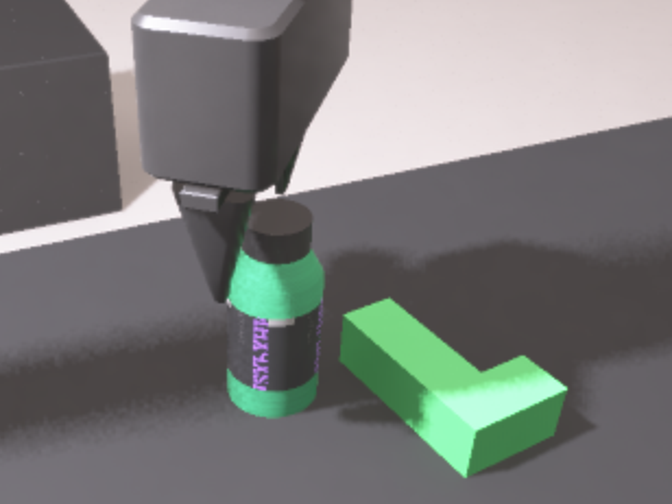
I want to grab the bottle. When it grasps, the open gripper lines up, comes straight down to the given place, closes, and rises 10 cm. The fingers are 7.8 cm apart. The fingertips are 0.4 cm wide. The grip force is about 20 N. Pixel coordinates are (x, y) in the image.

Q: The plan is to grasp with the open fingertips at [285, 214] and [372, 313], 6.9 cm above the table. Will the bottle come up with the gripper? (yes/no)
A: no
